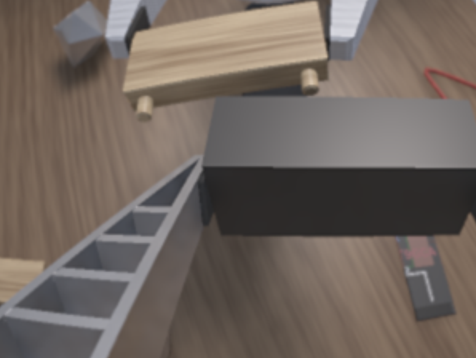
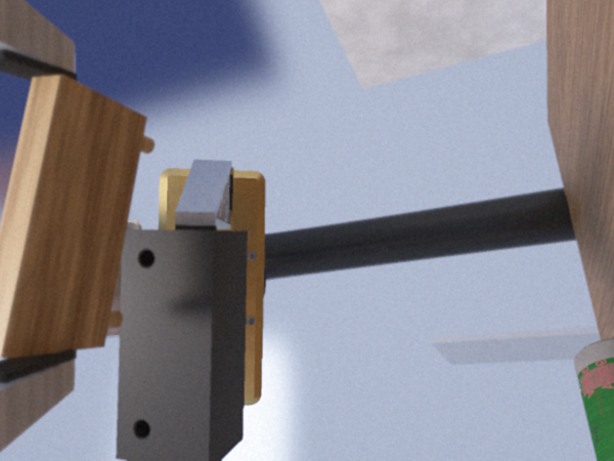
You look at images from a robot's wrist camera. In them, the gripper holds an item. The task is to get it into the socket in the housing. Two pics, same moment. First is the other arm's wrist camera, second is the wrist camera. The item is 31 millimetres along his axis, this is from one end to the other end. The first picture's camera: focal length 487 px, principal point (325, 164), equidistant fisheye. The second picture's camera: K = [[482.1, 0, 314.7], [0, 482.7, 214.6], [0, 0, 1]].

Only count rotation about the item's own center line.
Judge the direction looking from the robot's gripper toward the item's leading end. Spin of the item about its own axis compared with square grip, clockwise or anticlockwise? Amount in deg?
clockwise, 5°
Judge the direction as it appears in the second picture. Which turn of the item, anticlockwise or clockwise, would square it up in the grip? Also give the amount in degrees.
anticlockwise, 5°
